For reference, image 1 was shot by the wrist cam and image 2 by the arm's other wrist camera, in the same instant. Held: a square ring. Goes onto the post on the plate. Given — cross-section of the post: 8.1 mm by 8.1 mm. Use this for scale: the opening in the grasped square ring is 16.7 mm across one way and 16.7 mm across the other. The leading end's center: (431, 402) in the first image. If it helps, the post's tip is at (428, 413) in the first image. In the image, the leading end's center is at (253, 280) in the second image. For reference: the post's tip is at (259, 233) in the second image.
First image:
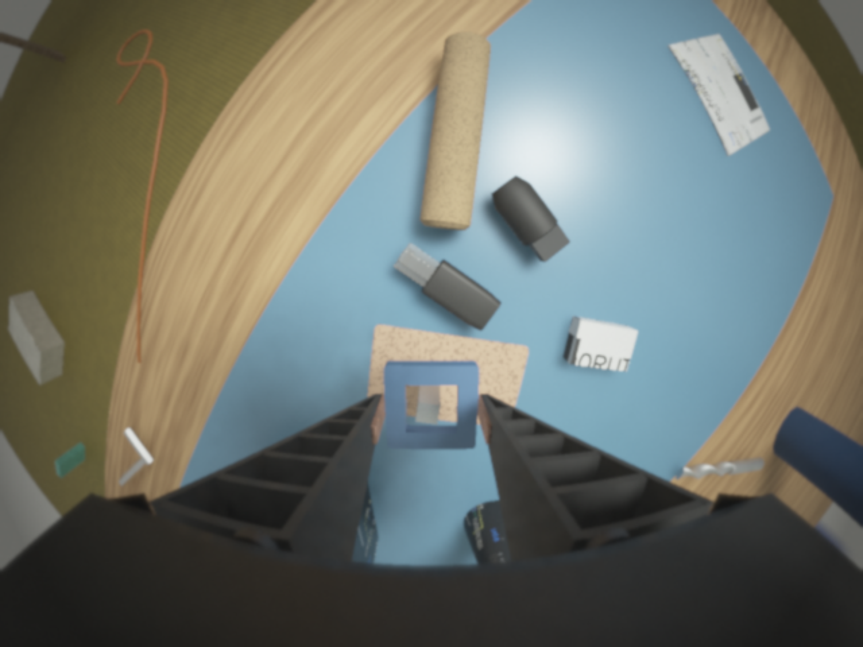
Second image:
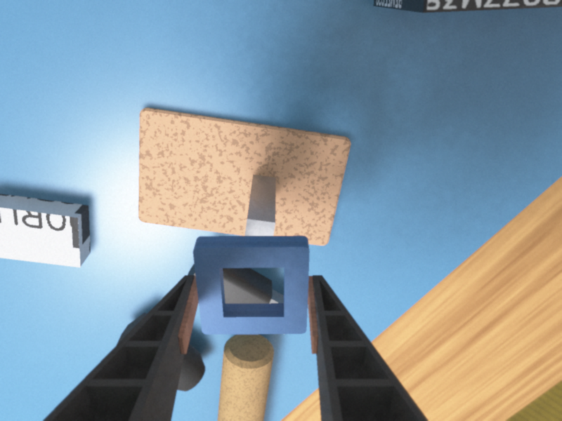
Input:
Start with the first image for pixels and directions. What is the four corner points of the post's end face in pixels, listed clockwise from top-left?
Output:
(418, 402), (440, 405), (437, 424), (415, 421)

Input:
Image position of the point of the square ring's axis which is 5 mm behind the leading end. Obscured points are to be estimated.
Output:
(431, 409)

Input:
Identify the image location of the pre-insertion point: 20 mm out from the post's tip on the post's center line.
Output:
(426, 443)

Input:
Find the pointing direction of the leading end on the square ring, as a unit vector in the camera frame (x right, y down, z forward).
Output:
[0.01, -0.17, 0.98]

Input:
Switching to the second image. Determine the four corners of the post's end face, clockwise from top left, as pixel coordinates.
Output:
(246, 219), (275, 222), (271, 247), (243, 243)

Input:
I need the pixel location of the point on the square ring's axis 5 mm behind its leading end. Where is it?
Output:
(253, 291)

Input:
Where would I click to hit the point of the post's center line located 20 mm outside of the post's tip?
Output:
(256, 272)

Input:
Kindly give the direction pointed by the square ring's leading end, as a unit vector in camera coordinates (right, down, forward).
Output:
[-0.01, -0.49, 0.87]

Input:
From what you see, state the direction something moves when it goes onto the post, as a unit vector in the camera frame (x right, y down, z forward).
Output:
[-0.01, -0.44, 0.90]

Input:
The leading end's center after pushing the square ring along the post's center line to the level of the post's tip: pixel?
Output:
(255, 261)

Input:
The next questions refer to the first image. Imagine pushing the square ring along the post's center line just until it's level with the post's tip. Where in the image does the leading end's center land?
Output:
(431, 390)

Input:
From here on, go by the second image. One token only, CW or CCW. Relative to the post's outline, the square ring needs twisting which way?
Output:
CW

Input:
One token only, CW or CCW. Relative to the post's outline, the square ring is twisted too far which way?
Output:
CCW

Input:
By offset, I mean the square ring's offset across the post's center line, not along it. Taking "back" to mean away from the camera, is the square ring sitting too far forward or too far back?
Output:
too far back

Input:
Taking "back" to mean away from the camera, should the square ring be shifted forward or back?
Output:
forward

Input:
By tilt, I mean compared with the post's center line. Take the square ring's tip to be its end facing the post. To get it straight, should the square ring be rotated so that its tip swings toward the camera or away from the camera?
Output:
Away from the camera

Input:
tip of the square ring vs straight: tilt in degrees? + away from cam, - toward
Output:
-3.2°

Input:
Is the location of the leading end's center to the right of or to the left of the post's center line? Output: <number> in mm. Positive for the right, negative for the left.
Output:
-0.5

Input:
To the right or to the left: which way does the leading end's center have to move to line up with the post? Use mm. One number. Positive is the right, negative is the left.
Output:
0.5
